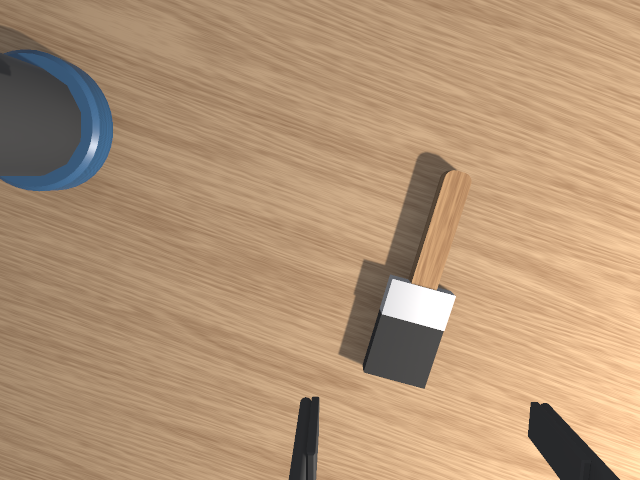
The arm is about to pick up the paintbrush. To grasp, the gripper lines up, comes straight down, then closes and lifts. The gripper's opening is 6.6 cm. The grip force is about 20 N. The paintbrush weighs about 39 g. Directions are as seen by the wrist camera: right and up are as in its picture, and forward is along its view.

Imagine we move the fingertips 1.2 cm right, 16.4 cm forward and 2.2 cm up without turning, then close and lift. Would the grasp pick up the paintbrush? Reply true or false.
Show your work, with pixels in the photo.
Open fingertips: (336, 287) and (429, 288)
Their height above the table: 0.3 cm
Way in: a finger hits the paintbrush at (433, 289).
Answer: false

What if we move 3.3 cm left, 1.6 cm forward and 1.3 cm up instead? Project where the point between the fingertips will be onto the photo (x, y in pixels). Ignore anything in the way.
(319, 360)

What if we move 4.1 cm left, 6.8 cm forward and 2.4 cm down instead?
(303, 407)

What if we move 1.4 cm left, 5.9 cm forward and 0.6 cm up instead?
(361, 348)
